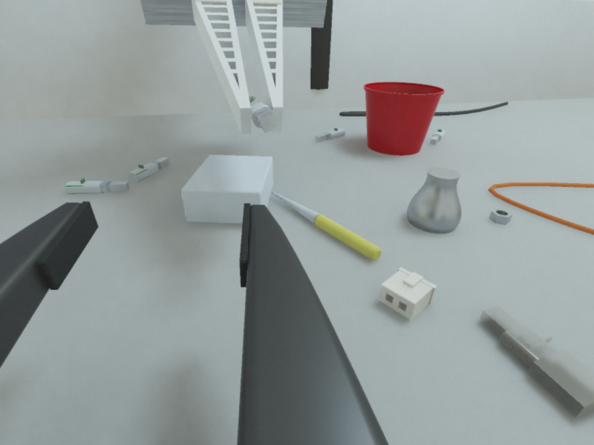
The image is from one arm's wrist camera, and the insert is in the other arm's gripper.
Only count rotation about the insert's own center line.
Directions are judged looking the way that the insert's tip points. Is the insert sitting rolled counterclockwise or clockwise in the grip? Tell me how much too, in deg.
Clockwise, 23°
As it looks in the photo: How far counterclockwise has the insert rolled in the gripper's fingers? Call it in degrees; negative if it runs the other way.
23
